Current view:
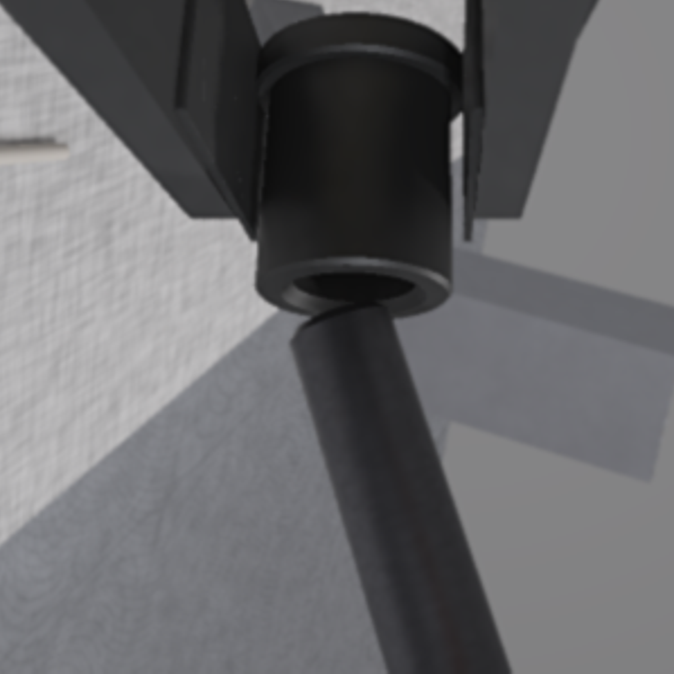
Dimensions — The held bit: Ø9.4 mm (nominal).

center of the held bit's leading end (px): (336, 317)
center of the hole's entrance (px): (354, 295)
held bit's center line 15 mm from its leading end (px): (390, 485)
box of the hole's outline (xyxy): [292, 275, 415, 312]
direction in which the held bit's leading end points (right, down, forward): [-0.33, -0.88, 0.34]
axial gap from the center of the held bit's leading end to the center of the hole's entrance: 0.002 m
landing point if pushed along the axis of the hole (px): (337, 291)
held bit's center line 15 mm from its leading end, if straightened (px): (328, 494)
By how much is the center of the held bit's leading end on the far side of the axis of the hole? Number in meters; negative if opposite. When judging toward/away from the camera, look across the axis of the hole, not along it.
-0.001
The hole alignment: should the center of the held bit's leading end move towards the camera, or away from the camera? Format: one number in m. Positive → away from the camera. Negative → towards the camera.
0.001
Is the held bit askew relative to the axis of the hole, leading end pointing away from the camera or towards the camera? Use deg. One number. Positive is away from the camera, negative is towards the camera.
-3
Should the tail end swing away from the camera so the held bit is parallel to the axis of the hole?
no
